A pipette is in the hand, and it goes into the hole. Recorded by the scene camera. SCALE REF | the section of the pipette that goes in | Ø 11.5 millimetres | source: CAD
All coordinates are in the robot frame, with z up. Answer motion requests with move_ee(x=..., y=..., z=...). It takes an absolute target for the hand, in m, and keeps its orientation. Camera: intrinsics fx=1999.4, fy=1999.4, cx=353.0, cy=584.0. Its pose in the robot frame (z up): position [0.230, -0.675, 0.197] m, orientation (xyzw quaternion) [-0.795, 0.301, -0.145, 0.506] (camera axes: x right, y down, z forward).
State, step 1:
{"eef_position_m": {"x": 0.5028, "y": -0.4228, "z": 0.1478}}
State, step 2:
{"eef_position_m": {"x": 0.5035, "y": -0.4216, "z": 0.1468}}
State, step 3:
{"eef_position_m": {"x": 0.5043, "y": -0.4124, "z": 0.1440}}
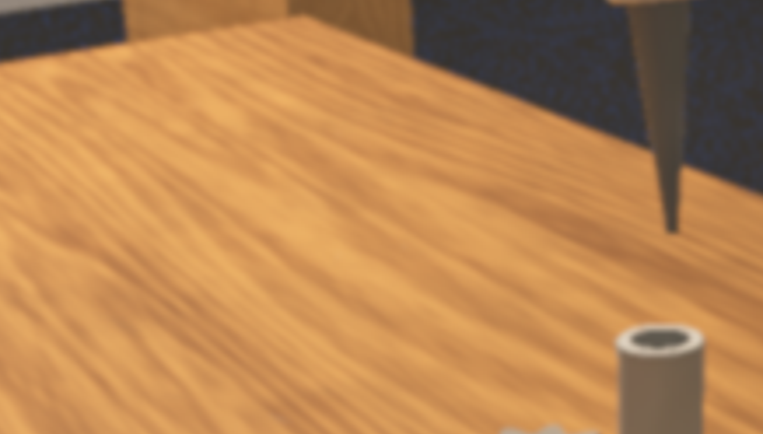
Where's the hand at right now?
{"x": 0.5043, "y": -0.4124, "z": 0.1440}
